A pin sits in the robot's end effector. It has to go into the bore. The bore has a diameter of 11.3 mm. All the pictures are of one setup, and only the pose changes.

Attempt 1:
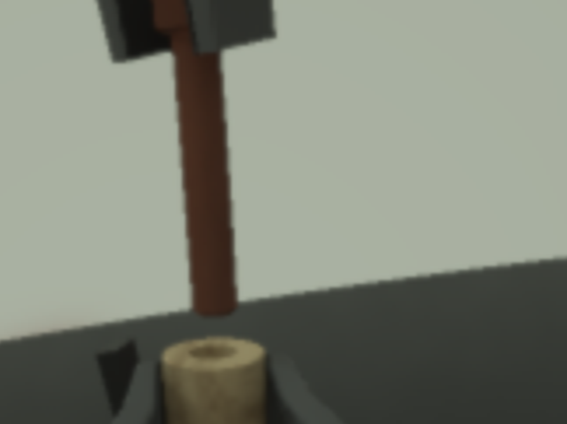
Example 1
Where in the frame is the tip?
[215, 313]

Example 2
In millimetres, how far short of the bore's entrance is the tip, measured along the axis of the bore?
10.1 mm

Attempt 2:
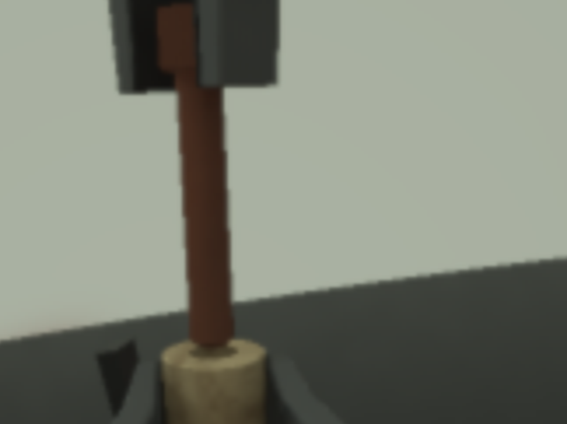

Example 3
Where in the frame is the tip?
[212, 343]

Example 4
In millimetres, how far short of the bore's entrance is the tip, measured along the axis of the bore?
1.8 mm

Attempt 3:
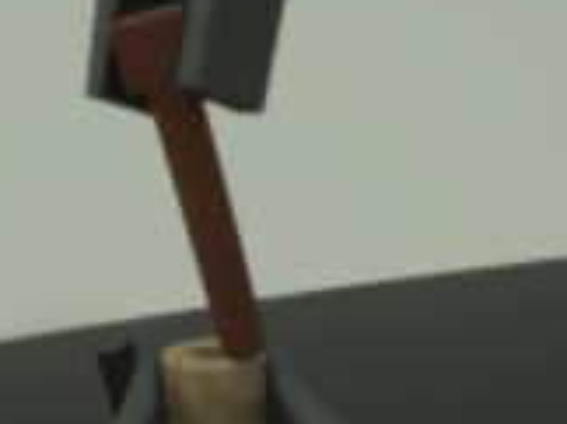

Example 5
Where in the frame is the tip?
[246, 353]

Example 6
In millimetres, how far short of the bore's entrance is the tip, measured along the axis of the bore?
1.5 mm

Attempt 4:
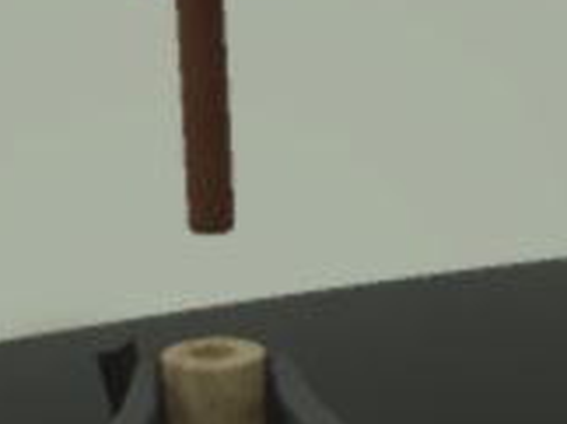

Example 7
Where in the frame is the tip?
[211, 232]

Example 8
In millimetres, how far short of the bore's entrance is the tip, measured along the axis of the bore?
27.6 mm

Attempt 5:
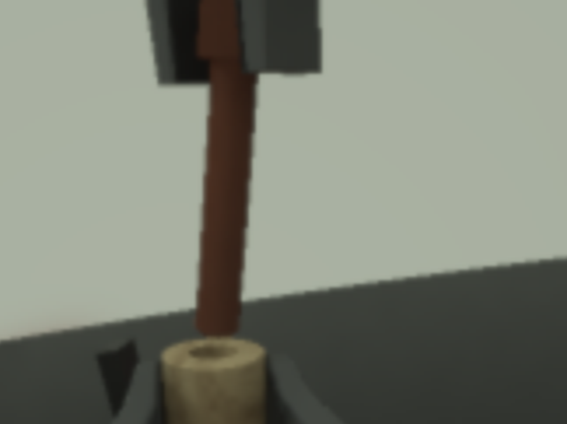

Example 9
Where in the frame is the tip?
[216, 333]

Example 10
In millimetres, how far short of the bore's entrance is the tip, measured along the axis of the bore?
4.0 mm

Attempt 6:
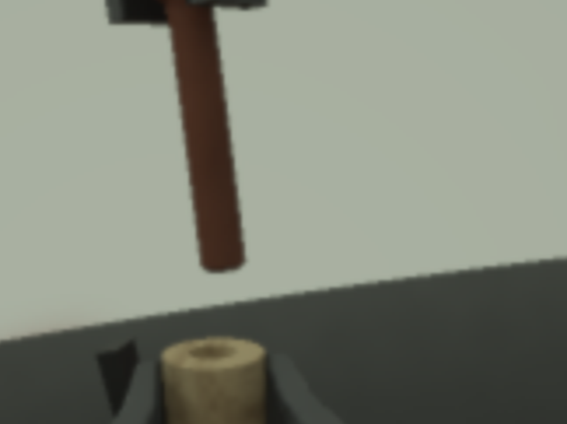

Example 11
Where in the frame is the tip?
[224, 270]

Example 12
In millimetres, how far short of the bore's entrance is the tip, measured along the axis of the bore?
18.9 mm

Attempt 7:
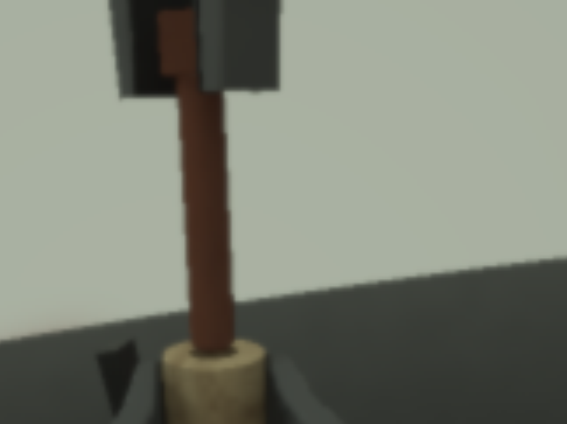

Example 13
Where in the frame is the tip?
[213, 348]

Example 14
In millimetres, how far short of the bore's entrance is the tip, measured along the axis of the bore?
0.8 mm

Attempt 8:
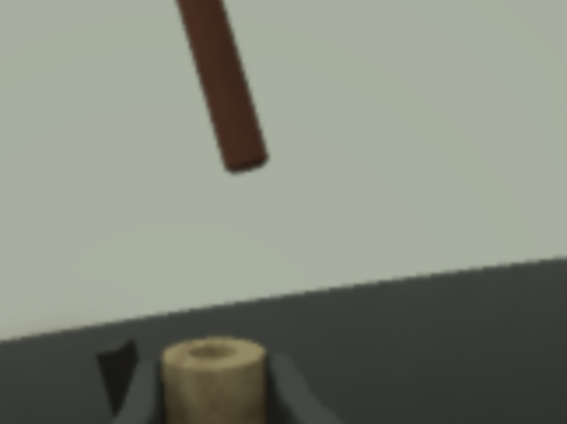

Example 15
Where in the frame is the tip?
[248, 169]

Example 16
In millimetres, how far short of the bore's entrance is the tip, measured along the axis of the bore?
40.6 mm
